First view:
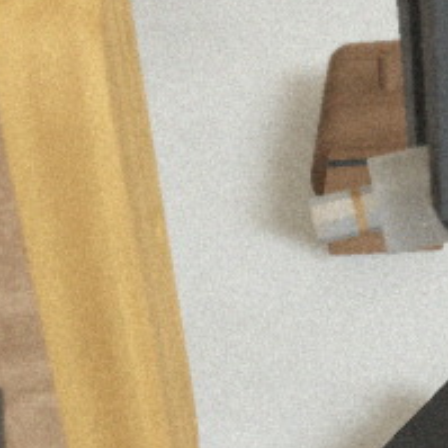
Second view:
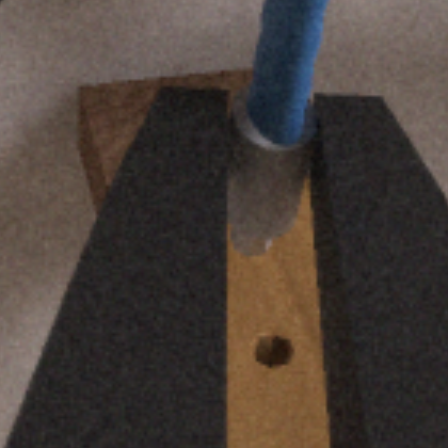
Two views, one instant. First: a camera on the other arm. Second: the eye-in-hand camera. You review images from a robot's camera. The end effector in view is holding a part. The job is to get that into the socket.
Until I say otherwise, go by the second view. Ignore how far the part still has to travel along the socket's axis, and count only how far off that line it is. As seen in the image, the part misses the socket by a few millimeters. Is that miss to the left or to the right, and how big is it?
To the left, 4.1 mm

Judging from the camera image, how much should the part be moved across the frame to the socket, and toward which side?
4.1 mm toward the right

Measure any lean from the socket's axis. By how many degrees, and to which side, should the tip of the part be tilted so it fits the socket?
3° to the right

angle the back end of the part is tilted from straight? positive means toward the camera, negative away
+6°

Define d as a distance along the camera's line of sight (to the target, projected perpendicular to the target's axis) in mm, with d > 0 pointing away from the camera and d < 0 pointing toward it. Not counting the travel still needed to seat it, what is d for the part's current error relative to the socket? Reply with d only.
1.4

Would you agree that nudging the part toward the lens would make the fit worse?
No
